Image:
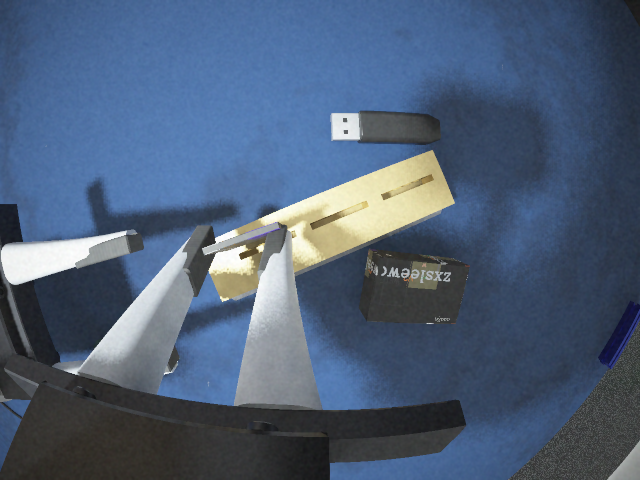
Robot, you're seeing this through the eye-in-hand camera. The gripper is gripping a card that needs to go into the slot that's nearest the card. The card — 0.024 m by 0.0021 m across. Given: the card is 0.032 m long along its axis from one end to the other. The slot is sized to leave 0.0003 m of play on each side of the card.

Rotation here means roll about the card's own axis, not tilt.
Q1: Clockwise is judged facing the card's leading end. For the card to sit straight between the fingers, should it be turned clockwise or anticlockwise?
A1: Anticlockwise
